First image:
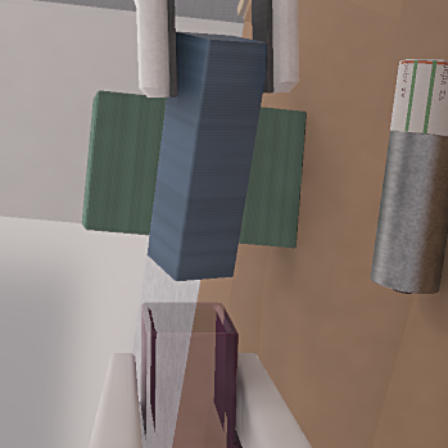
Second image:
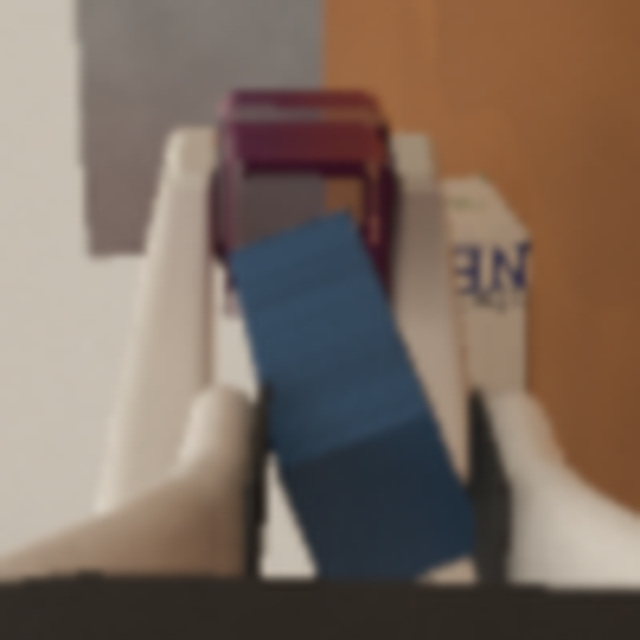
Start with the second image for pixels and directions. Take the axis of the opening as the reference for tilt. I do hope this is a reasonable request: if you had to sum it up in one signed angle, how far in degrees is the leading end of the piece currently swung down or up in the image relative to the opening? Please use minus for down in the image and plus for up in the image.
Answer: +7°
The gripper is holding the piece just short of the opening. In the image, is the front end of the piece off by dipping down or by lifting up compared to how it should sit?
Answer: up
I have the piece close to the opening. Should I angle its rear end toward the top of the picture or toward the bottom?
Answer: Top
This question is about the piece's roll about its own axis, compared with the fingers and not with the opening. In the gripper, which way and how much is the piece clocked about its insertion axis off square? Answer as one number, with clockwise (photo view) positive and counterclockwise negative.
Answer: -21°
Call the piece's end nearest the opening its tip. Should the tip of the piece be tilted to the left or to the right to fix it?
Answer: The tip should be tilted to the right.
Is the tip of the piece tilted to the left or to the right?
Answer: The tip is tilted to the left.
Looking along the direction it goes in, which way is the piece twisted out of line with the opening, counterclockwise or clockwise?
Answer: It's twisted 22° counterclockwise out of line.
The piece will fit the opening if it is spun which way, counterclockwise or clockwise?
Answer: clockwise
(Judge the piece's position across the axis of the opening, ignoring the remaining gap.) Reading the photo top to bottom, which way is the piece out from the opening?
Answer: Toward the bottom
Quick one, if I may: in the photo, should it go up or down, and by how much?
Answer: Up, 1.7 mm
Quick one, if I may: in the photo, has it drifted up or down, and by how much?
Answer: Down, 1.7 mm
